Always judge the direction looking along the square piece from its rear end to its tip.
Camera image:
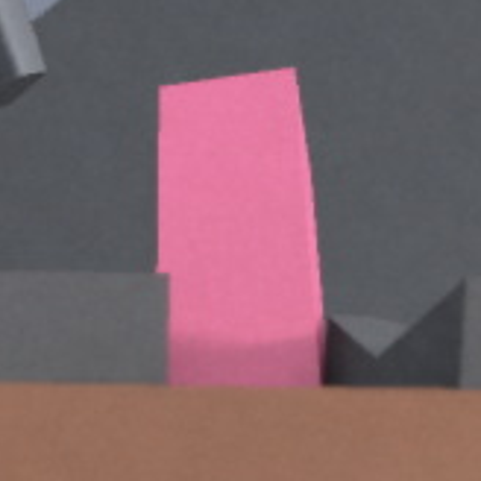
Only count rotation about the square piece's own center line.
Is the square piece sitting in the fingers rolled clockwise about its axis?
no
